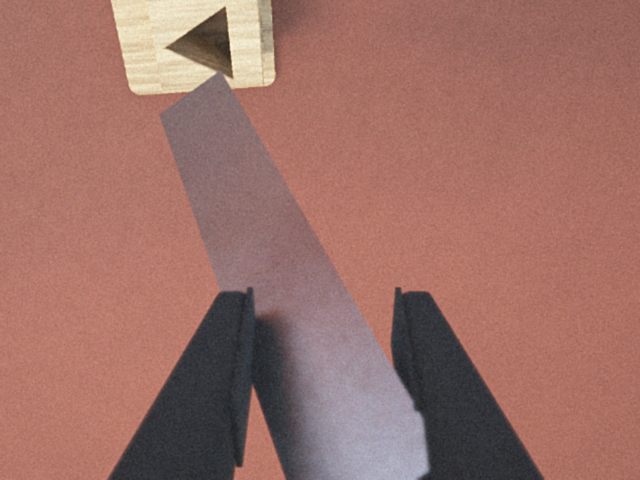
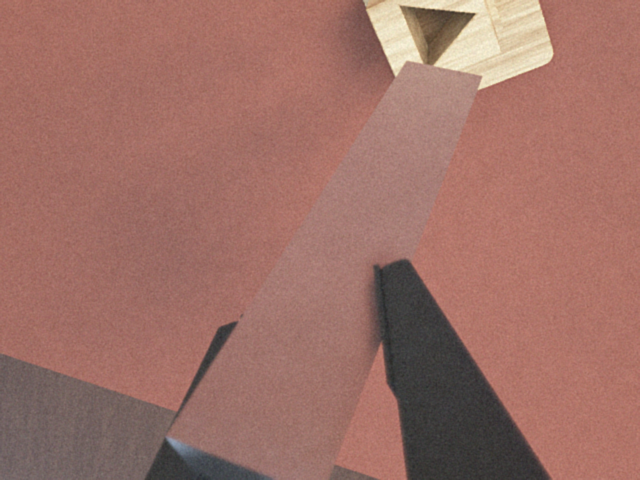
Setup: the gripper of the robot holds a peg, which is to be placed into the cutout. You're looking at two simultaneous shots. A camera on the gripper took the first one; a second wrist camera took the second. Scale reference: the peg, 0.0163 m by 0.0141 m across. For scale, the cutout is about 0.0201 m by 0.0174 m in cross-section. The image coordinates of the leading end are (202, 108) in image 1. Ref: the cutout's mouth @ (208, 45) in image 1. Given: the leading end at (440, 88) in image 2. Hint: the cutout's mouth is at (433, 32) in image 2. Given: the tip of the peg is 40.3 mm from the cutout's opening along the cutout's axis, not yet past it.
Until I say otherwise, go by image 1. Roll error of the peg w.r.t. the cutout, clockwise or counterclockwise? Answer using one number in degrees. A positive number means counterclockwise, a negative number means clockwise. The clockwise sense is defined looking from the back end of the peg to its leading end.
-1

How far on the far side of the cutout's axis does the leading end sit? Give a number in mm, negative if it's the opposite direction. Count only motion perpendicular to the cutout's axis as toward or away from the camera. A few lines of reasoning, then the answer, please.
Image 1: leading end at (202, 108), cutout at (208, 45)
Image 2: leading end at (440, 88), cutout at (433, 32)
Let g be the gap along the axis, d the offset away from image 1's camera, and s the offset to the right in image 1
s ≈ -1.5 mm
In image 1 it looks 13.1 mm out along the axis: 0.32 g + 0.95 d + 0.01 s = 13.1
In image 2 it looks 11.6 mm out along the axis: 0.3 g - 0.92 d + 0.23 s = 11.6
Solving: g = 40.4 mm, d = 0.2 mm
Answer: 0.2

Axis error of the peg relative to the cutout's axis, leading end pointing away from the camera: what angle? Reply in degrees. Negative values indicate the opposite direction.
-2

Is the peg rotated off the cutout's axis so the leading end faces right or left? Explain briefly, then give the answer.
Leading end at (202, 108)
50 mm back along its center line: (267, 245)
If it were straight, that would be at (201, 243)
The difference has a component of 66.0 px right
At about 6.44 px/mm, that's 66.0 / 6.44 = 10.2 mm
Its back end leans asin(10.2 / 50) = 12° that way, so its leading end points left
Answer: Left
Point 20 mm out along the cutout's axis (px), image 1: (208, 72)
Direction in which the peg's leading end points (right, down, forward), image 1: [-0.35, -0.59, 0.73]
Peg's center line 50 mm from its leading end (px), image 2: (374, 221)
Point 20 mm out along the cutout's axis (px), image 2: (433, 58)
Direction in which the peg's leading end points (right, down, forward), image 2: [0.35, -0.59, 0.73]
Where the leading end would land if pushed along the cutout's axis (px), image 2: (439, 29)
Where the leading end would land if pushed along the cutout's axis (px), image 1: (202, 46)
